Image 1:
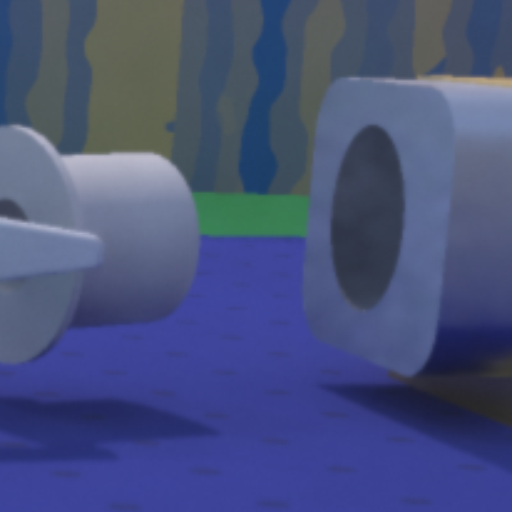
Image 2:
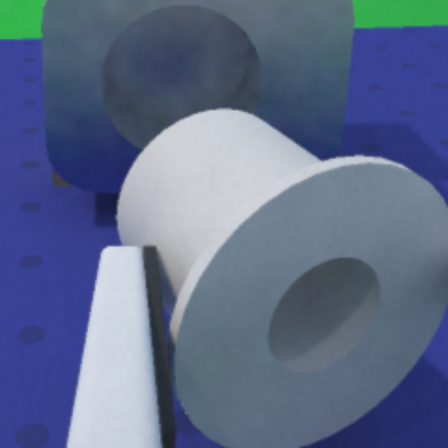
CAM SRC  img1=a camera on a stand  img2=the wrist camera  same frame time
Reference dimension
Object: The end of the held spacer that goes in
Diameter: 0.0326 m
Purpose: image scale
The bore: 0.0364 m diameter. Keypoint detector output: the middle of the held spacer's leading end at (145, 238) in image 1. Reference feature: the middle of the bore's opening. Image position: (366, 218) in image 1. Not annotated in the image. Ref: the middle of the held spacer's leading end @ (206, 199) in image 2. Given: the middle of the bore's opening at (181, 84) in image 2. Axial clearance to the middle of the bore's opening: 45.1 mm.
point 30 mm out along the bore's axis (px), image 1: (220, 214)
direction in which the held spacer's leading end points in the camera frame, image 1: [0.86, -0.11, 0.49]
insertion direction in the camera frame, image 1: [0.99, 0.00, 0.17]
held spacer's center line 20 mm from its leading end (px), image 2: (271, 262)
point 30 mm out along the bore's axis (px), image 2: (195, 137)
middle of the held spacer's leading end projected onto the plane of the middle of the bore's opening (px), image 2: (182, 104)
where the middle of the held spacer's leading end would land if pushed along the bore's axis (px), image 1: (364, 243)
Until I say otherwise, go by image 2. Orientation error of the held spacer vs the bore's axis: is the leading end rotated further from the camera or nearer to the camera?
nearer
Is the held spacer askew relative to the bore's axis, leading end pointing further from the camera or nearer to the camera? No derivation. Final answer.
nearer
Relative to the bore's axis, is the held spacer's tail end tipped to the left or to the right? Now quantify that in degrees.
20° right
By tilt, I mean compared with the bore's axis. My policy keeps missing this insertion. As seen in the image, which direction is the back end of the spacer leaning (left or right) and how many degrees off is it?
Right, 20 degrees
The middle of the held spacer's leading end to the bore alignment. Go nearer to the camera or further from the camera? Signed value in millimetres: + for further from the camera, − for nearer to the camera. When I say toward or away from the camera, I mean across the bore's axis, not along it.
-5
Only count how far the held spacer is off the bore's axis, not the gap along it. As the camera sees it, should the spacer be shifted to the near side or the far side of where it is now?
the near side
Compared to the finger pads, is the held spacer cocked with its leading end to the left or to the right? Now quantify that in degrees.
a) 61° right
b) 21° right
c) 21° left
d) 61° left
c
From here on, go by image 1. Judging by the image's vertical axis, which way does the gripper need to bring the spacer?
Up
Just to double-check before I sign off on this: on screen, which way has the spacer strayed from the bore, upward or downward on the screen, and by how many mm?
Downward, 5 mm
